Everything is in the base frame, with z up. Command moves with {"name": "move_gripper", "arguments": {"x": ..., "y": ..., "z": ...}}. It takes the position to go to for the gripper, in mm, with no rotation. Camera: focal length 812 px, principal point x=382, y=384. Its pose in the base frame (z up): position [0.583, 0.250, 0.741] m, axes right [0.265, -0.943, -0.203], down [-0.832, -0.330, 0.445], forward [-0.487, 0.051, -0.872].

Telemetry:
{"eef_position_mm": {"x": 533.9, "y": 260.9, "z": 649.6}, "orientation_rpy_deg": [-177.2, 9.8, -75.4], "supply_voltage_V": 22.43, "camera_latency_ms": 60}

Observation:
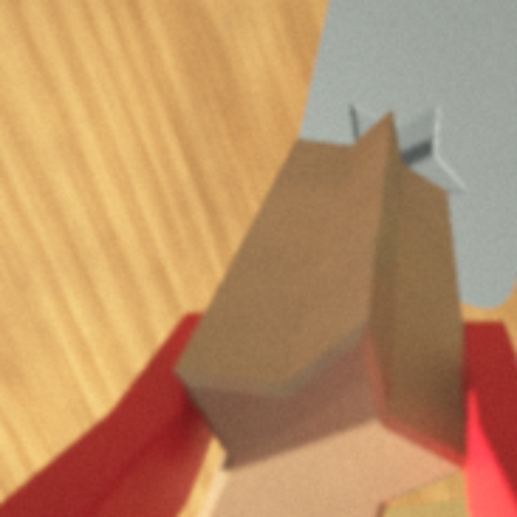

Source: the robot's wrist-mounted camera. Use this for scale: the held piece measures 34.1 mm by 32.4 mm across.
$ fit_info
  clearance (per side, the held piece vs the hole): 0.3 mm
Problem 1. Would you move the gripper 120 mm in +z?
{"name": "move_gripper", "arguments": {"x": 533.9, "y": 260.9, "z": 769.6}}

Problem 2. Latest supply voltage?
22.43 V

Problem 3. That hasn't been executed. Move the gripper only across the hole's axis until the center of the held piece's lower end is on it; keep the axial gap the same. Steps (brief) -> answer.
Now at {"x": 533.9, "y": 260.9, "z": 649.6}
Move by {"x": -4.6, "y": -0.2, "z": 0.0}
x: 533.9 - 4.6 = 529.3
y: 260.9 - 0.2 = 260.7
z: 649.6 + 0.0 = 649.6
=> {"name": "move_gripper", "arguments": {"x": 529.3, "y": 260.7, "z": 649.6}}
